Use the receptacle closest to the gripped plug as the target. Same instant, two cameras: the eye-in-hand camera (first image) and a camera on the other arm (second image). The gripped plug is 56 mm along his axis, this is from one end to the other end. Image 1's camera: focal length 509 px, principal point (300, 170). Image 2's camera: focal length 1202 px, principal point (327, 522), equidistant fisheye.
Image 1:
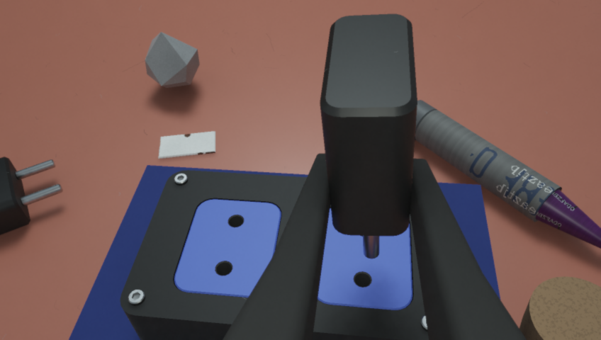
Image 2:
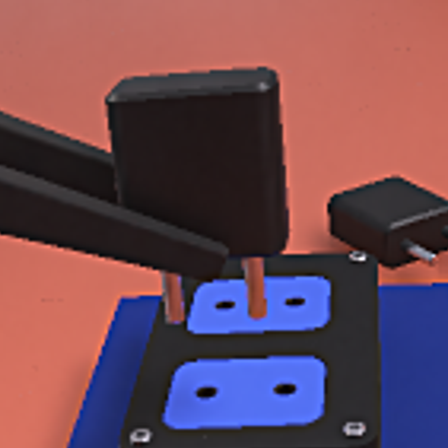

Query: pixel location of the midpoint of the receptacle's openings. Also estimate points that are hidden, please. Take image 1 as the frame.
(363, 253)
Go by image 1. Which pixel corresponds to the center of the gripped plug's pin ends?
(372, 225)
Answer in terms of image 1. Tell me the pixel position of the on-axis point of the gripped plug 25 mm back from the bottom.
(371, 163)
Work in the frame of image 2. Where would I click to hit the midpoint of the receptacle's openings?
(245, 390)
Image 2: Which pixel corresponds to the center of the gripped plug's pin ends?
(217, 319)
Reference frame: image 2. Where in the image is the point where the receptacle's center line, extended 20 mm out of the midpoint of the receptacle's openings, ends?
(237, 317)
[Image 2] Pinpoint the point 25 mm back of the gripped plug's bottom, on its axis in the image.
(205, 217)
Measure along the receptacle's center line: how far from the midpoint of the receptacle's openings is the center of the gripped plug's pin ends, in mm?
21 mm
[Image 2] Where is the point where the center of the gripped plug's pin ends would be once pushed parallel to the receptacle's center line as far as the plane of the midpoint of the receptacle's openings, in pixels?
(226, 394)
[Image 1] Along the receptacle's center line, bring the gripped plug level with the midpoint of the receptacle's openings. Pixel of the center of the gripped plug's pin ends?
(367, 265)
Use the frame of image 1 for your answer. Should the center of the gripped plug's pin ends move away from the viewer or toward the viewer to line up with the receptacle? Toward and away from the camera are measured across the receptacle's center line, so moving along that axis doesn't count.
Away
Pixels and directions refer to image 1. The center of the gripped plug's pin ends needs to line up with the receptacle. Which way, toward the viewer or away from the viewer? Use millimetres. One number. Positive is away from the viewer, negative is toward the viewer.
+4
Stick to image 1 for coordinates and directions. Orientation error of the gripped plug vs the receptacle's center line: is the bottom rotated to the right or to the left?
Right
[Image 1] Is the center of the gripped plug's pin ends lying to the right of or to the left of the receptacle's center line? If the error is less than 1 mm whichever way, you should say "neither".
Right
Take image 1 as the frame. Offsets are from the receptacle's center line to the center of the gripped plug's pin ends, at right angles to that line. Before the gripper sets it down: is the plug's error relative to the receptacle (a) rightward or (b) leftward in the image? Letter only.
a
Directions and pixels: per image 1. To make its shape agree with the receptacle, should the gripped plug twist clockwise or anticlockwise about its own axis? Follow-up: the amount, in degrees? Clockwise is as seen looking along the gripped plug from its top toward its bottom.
0°
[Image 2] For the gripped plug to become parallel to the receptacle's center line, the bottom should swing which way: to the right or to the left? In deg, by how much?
1° right
